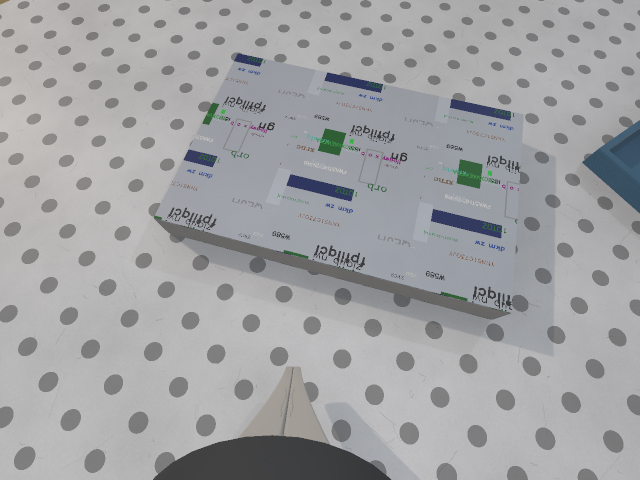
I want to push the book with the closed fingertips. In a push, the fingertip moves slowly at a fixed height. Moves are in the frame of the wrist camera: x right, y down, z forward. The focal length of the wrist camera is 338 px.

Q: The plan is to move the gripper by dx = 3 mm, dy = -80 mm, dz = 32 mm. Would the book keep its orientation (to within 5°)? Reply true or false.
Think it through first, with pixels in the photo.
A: The push goes from [293, 371] to [303, 201].
In the photo, it goes mostly up.
The center of mass is at [350, 172]. Projected to the push's height, it's at [351, 167].
The push's line passes left of the center of mass.
Pushing up, left of the center of mass, turns it clockwise.
Answer: false

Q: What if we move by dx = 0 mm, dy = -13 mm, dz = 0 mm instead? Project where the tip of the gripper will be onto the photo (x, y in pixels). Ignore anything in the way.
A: [293, 343]

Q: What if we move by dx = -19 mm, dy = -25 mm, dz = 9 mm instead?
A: [255, 312]

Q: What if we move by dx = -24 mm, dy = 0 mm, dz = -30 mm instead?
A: [220, 404]

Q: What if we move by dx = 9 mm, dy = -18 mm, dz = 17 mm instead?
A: [313, 322]
